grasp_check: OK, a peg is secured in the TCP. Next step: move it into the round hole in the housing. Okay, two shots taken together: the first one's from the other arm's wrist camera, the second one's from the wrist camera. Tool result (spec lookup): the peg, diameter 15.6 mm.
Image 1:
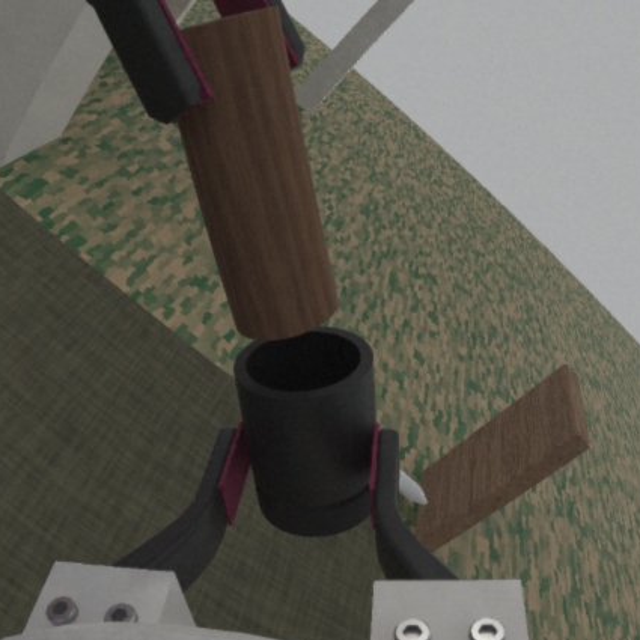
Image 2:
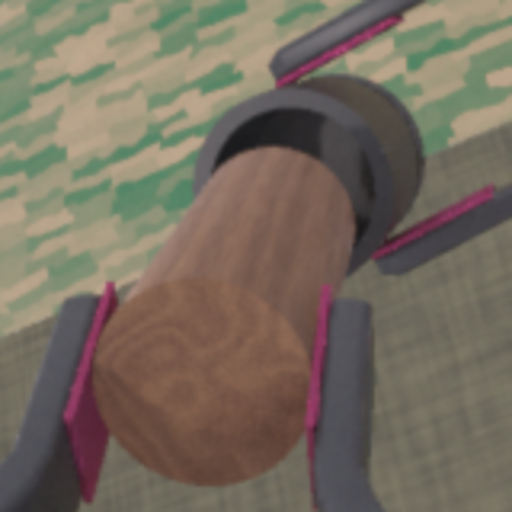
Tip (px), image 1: (286, 311)
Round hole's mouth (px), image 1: (303, 359)
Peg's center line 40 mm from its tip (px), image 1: (220, 39)
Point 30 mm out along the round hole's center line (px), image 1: (285, 162)
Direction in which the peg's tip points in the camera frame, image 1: [0.13, 0.81, 0.57]
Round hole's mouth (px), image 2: (291, 191)
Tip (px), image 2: (275, 225)
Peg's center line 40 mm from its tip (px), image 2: (207, 372)
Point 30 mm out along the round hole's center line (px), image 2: (215, 242)
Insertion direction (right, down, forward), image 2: [0.11, -0.12, 0.99]
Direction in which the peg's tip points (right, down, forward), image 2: [0.01, -0.22, 0.98]
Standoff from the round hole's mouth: 7 mm
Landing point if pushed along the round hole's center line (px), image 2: (290, 213)
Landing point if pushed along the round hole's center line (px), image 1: (291, 355)
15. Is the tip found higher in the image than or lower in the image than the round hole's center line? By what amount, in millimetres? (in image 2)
Lower, 2 mm
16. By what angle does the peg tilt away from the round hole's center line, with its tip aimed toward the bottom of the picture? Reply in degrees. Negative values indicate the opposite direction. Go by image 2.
-6
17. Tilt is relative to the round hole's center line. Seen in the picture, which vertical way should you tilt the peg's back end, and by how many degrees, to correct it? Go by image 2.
Up, 6°
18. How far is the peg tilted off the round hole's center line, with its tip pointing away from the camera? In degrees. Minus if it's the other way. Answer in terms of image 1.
1
